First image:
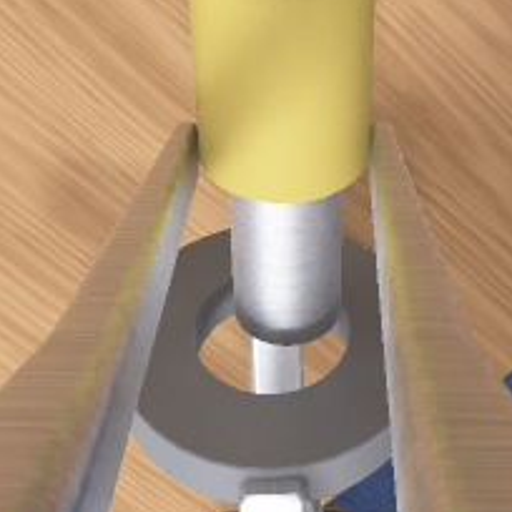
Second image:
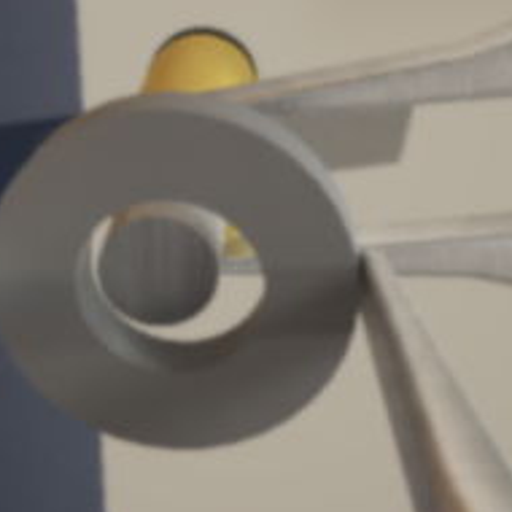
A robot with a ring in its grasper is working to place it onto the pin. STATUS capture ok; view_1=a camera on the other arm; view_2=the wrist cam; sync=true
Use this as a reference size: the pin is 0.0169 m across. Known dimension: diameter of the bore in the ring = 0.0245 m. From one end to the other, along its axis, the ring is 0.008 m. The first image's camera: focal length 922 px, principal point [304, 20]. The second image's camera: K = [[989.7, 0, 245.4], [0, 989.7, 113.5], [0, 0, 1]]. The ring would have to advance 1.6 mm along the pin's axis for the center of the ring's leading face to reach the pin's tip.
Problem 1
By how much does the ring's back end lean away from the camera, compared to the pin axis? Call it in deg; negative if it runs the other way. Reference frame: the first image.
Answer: 3.5

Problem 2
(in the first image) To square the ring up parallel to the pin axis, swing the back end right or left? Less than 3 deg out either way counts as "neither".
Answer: neither

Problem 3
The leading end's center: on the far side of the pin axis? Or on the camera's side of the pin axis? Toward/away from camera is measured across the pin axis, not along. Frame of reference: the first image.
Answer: camera's side

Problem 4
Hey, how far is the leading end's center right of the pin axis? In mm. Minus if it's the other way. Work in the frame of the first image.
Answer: -2.6

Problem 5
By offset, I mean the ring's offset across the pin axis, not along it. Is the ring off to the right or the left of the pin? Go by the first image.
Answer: It's off to the left.
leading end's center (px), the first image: [271, 327]
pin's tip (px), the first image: [287, 305]
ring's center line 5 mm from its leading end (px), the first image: [272, 350]
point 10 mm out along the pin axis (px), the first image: [288, 351]
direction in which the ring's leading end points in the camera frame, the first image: [0.00, -0.87, -0.50]
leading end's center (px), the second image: [178, 261]
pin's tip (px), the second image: [157, 272]
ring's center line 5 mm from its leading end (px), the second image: [173, 278]
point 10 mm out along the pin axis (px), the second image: [149, 308]
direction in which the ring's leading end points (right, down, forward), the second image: [0.08, -0.31, 0.95]
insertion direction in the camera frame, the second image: [0.02, -0.31, 0.95]
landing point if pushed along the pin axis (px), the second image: [179, 255]
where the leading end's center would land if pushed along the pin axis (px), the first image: [271, 320]
